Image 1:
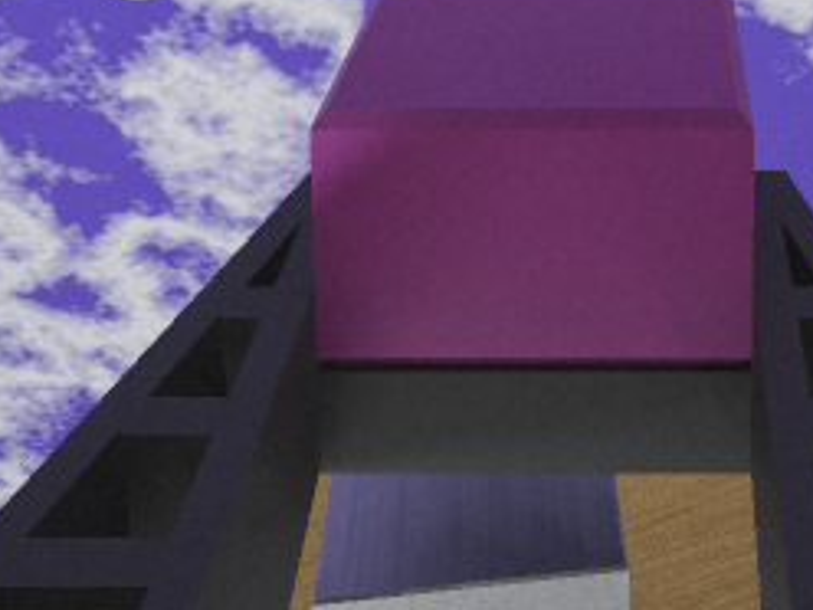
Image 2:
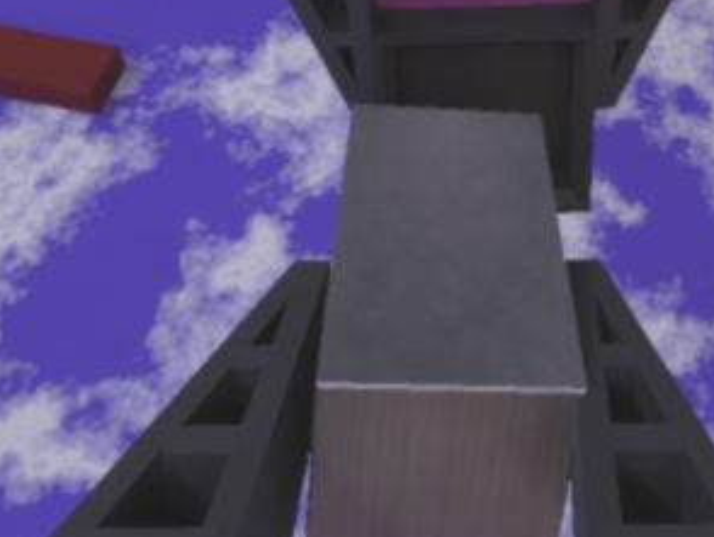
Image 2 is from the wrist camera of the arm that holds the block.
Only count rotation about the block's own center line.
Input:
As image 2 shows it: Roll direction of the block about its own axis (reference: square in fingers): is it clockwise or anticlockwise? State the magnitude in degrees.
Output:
7 deg clockwise

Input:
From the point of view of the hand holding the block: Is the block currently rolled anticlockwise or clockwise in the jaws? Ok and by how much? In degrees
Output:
7 deg clockwise

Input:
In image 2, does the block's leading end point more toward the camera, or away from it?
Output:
away

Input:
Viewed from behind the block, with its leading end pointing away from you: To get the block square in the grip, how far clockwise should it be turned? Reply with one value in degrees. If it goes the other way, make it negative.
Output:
-7
